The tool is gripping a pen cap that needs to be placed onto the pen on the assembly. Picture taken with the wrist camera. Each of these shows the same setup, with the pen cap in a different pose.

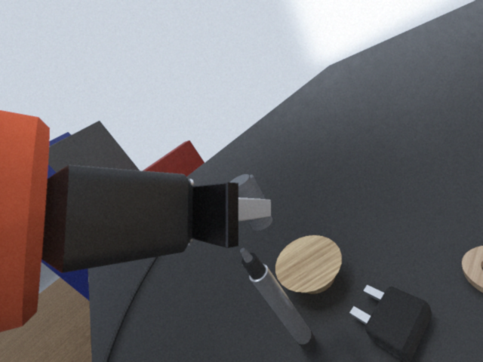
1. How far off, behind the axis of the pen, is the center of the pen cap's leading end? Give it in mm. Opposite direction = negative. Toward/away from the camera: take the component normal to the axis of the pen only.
12
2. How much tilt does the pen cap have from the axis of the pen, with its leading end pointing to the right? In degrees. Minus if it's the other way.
-2
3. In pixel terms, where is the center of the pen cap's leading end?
[262, 223]
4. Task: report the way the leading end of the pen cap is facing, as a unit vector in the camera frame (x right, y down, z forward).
[0.46, 0.81, 0.37]

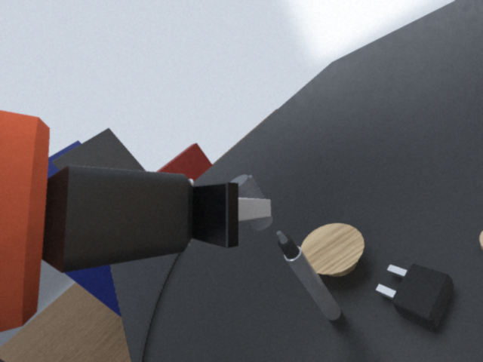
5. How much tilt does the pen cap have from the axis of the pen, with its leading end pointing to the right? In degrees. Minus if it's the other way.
-3
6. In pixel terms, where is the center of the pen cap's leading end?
[262, 222]
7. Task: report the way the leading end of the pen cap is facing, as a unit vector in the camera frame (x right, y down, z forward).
[0.49, 0.79, 0.37]
